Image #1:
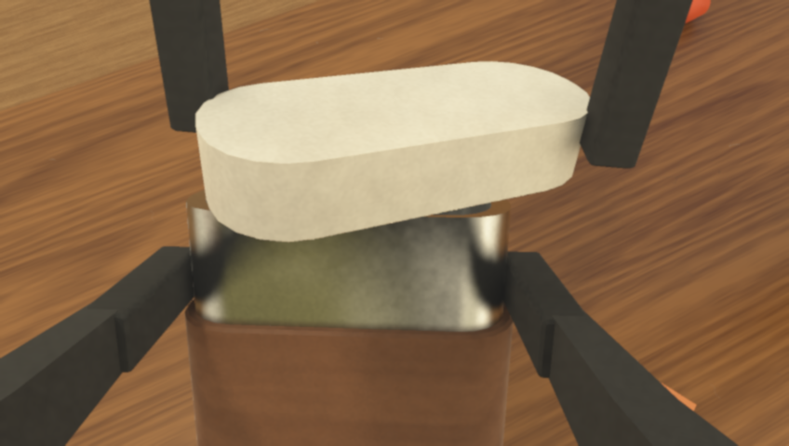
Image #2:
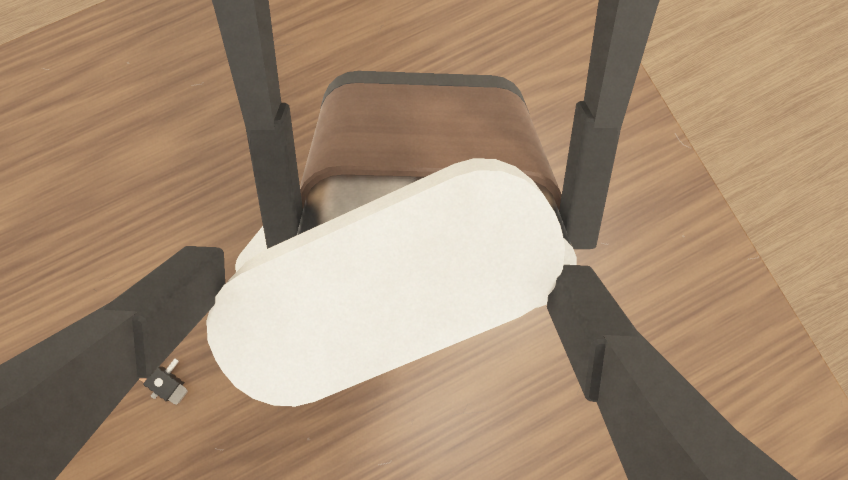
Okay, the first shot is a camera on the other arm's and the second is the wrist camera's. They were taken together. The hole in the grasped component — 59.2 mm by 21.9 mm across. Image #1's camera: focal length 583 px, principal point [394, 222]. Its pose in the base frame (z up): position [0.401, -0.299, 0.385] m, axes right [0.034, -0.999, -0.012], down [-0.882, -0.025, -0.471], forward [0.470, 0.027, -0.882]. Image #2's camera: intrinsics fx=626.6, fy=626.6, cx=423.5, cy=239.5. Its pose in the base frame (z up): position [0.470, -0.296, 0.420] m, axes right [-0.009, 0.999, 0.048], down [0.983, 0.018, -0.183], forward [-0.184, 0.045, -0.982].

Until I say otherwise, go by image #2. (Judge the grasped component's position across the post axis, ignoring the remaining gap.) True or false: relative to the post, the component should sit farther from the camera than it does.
True
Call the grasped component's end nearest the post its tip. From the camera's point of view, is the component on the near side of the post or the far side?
The near side.
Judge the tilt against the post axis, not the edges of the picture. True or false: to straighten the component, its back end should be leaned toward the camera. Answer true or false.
false
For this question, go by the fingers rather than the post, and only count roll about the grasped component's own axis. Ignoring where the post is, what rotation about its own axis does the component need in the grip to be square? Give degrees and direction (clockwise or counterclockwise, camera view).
28° clockwise
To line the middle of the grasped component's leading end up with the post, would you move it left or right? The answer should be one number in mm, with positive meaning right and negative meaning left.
9.4
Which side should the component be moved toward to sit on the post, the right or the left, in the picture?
right
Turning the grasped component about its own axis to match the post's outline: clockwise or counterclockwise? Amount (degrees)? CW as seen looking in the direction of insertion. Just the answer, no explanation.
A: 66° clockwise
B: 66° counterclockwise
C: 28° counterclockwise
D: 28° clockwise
D
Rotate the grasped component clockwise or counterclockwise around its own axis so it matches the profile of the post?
Clockwise
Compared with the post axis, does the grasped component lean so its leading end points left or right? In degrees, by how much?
3° right
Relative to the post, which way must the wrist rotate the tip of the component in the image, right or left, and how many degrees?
Left, 3 degrees
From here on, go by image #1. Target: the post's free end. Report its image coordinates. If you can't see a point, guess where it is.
[349, 199]
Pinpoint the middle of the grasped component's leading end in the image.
[403, 171]
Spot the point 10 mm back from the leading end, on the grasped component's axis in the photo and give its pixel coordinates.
[407, 117]
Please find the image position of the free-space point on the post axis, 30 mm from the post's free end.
[348, 22]
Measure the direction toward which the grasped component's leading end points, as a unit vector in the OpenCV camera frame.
[-0.07, 0.82, 0.57]
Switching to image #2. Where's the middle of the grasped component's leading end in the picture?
[387, 271]
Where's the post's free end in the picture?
[435, 269]
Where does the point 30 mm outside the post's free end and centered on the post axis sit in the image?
[442, 382]
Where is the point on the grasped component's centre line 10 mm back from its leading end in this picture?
[382, 290]
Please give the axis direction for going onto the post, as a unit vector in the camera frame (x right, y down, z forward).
[-0.03, -0.57, 0.82]
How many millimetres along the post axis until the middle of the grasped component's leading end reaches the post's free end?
6.1 mm
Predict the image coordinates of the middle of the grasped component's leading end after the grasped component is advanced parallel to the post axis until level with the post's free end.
[387, 252]
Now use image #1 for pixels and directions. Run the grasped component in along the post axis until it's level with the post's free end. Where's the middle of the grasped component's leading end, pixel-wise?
[402, 206]
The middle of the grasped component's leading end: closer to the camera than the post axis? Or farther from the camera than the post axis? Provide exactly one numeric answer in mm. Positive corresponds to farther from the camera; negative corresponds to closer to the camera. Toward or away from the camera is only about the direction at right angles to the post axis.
-4.8
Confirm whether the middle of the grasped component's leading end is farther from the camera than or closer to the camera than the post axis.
Closer
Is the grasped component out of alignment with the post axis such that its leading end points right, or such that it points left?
Left
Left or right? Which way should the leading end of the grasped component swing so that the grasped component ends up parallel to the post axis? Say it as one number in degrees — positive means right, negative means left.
2
